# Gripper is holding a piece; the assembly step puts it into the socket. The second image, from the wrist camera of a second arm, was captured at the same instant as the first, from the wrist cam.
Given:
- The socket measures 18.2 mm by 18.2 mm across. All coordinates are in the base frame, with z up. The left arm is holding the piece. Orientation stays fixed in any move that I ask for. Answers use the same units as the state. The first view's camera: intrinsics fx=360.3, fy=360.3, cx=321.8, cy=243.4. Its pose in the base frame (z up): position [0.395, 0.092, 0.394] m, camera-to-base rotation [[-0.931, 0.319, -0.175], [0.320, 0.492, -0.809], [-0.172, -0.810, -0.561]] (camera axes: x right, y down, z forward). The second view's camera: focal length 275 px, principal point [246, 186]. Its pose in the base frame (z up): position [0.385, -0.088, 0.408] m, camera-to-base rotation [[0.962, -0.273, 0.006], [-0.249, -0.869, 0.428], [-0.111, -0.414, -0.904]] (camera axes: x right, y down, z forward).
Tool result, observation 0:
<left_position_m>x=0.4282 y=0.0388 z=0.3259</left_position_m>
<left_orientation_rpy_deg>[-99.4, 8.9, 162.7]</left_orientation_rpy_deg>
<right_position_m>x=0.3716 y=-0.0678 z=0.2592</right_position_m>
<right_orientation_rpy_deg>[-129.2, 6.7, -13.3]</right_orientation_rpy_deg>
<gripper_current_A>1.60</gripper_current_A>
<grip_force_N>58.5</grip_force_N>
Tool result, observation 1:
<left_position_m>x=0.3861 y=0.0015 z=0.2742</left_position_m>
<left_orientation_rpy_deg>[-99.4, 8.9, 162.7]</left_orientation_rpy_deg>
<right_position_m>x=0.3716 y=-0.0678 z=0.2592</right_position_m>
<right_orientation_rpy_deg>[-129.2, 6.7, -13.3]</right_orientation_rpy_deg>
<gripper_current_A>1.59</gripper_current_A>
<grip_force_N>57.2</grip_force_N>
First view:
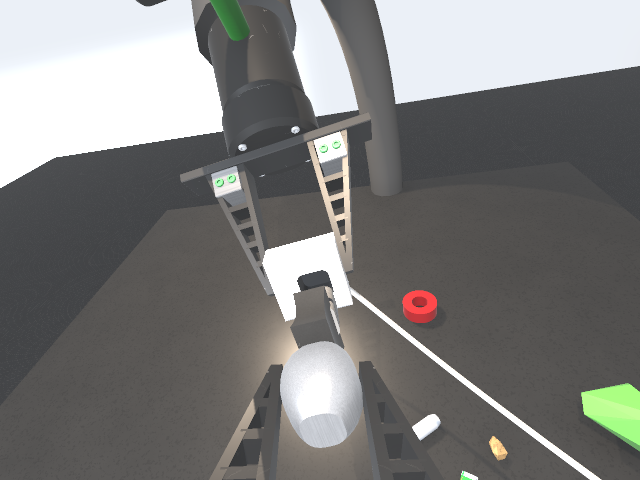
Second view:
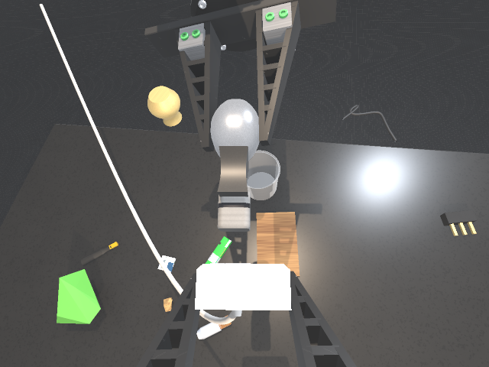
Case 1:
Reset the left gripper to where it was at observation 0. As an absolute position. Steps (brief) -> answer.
Now at x=0.3861 y=0.0015 z=0.2742
Move by x=0.0421 y=0.0373 z=0.0517
x: 0.3861 + 0.0421 = 0.4282
y: 0.0015 + 0.0373 = 0.0388
z: 0.2742 + 0.0517 = 0.3259
=> x=0.4282 y=0.0388 z=0.3259

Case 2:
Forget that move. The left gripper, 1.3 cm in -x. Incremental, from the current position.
x=-0.0130 y=0.0000 z=0.0000
